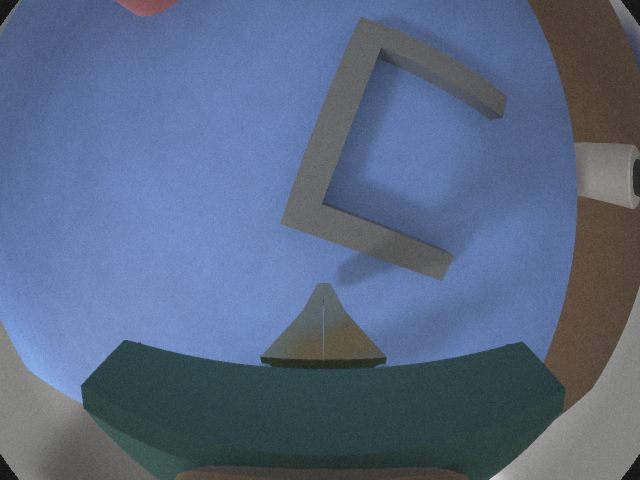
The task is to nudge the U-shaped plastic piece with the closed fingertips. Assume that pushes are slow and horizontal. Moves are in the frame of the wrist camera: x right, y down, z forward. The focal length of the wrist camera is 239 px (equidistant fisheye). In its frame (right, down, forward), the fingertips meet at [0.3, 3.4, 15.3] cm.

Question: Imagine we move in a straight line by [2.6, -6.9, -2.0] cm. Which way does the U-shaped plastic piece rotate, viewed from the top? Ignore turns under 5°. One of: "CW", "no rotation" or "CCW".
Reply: no rotation

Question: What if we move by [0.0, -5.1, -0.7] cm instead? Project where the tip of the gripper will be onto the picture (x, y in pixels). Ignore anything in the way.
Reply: [324, 211]
